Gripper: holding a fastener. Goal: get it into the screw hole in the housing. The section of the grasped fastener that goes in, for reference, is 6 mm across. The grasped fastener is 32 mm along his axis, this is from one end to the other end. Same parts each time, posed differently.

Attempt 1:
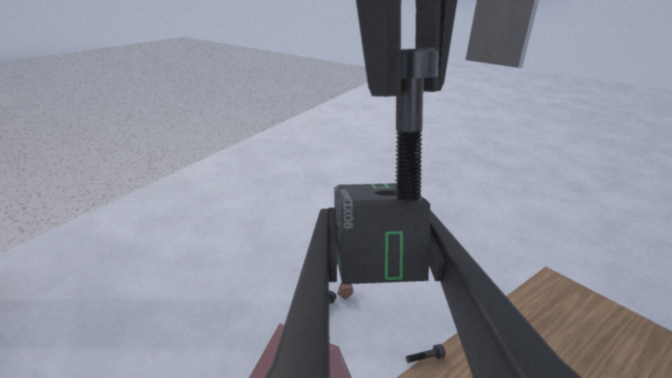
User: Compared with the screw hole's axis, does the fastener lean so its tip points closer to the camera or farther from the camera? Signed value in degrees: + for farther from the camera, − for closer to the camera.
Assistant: 6

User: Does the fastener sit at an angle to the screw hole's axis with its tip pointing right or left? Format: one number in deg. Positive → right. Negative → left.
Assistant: 0
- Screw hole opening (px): (389, 192)

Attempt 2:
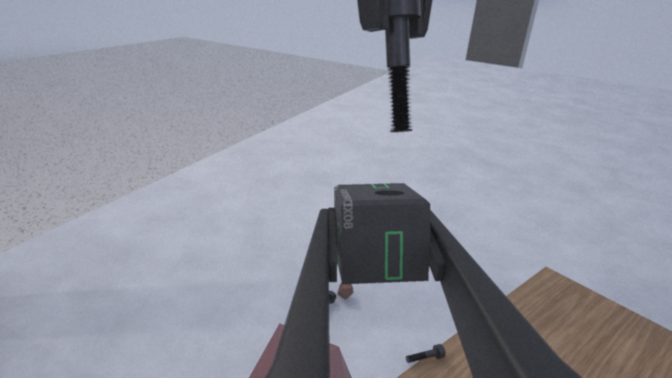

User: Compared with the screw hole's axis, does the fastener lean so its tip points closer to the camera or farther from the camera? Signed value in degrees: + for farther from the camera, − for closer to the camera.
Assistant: 0

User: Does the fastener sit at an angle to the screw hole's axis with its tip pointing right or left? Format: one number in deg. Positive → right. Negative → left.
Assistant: 3
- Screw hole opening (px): (389, 192)

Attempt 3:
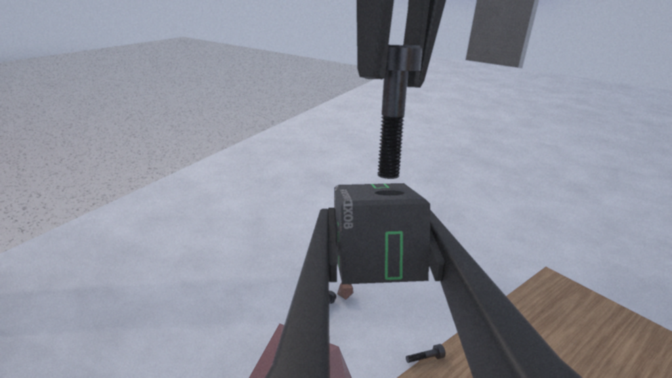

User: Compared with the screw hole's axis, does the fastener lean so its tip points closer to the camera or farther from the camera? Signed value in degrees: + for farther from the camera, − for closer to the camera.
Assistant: 7

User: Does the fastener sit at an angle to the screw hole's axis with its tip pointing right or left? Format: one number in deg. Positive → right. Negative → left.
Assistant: -4
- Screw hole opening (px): (389, 192)

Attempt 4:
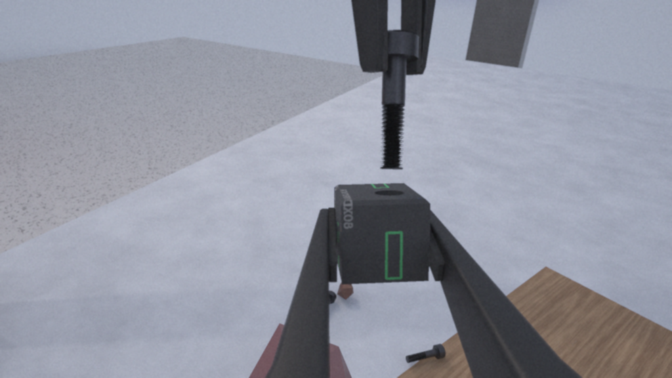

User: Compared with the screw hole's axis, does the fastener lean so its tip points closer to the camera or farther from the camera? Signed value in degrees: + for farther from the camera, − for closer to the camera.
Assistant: -6

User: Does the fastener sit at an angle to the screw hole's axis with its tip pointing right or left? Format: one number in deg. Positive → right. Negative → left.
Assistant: -1
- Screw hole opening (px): (389, 192)

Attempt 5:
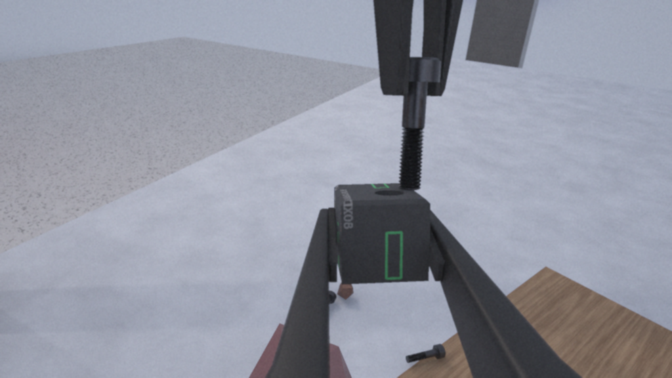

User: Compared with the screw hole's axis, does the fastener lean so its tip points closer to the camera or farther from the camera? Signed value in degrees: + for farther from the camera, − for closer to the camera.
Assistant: 2

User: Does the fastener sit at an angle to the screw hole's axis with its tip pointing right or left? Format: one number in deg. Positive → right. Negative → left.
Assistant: -2
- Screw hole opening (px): (389, 192)

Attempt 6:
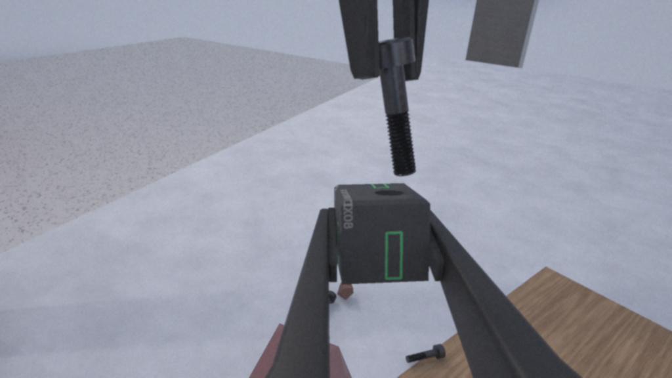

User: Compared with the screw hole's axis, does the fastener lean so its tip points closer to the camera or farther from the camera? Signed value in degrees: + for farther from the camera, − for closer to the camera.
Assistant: 10

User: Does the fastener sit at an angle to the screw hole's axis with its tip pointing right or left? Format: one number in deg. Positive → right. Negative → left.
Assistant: 8
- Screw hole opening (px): (389, 192)
